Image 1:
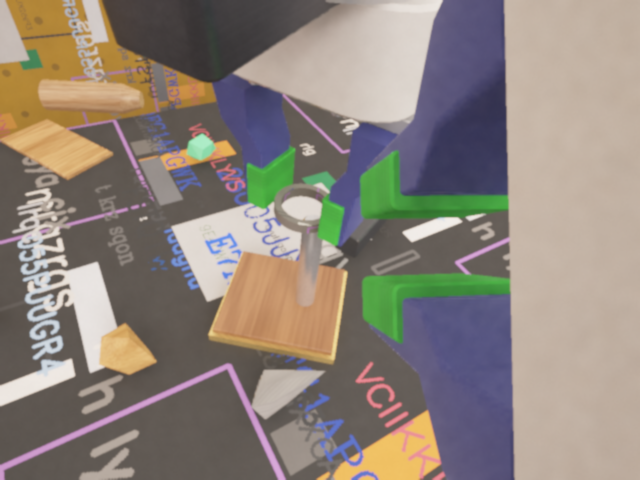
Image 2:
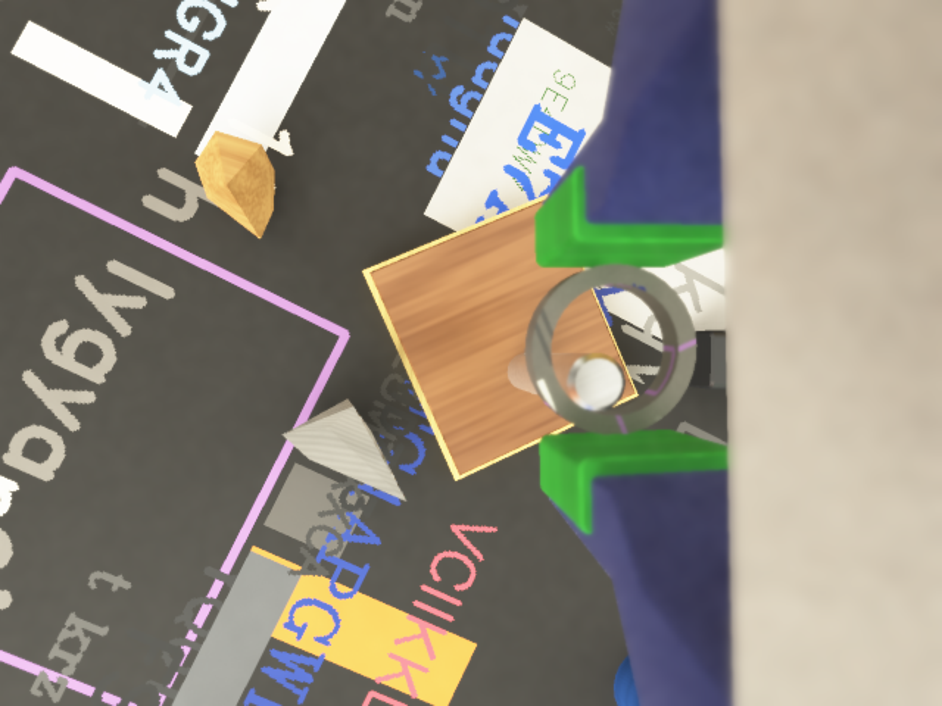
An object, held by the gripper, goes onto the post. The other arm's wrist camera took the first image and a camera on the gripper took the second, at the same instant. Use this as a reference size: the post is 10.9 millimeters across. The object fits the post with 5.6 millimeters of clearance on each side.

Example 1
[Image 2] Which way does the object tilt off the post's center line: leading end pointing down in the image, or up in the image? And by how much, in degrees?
up, 3°
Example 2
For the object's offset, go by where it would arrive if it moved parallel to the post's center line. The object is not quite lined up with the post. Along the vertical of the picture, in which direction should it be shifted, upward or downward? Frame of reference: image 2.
Downward
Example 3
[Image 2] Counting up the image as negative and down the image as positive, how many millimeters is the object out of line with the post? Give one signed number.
-6.1 mm
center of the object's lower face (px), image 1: (303, 212)
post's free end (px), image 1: (314, 220)
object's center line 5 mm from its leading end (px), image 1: (305, 204)
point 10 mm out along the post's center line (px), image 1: (316, 204)
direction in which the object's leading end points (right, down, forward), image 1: [-0.12, 0.66, 0.74]
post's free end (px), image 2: (598, 383)
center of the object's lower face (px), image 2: (603, 348)
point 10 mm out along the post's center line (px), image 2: (620, 386)
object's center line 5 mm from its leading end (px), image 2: (614, 350)
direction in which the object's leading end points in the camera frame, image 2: [-0.12, -0.05, 0.99]
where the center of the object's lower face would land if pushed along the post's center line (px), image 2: (599, 349)
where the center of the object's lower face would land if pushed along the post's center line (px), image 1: (303, 215)
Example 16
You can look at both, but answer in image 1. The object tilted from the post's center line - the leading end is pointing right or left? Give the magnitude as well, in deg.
left, 3°
